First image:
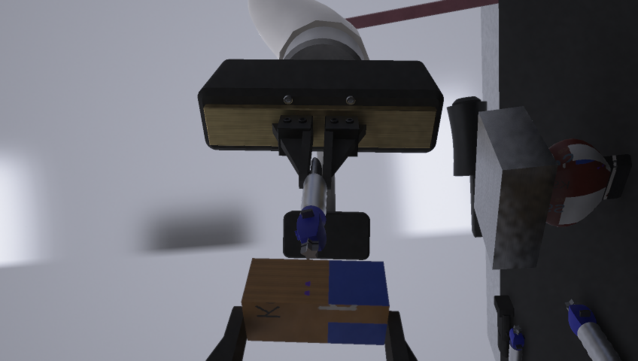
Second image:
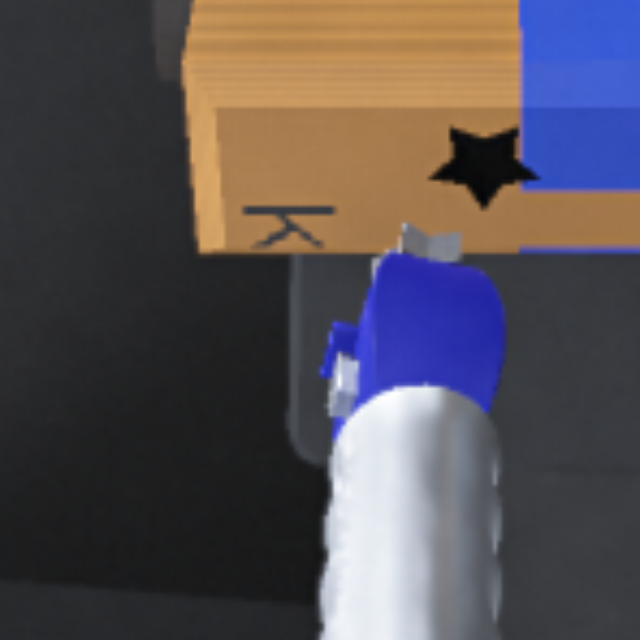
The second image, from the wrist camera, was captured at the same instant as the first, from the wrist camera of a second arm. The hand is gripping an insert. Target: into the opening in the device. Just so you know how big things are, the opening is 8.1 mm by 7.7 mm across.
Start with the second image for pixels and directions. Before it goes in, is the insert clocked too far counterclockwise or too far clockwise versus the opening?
clockwise
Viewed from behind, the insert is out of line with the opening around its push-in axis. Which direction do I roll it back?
Counterclockwise
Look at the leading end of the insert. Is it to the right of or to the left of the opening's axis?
left
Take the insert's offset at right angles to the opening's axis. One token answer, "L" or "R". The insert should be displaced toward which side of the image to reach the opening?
R
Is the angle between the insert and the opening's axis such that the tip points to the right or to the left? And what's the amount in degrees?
0°
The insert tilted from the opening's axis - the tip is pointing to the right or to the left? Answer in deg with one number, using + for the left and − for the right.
0
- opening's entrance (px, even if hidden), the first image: [321, 276]
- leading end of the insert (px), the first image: [310, 254]
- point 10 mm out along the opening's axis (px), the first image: [322, 255]
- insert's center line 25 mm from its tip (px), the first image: [313, 210]
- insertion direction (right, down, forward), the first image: [-0.04, 0.54, -0.84]
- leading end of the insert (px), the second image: [422, 255]
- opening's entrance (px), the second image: [484, 164]
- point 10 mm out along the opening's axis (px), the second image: [484, 252]
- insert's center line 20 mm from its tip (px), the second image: [415, 462]
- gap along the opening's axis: 10 mm
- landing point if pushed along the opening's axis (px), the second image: [425, 167]
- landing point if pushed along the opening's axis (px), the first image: [308, 276]
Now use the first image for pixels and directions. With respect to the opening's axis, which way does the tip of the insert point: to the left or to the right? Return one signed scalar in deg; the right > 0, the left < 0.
0
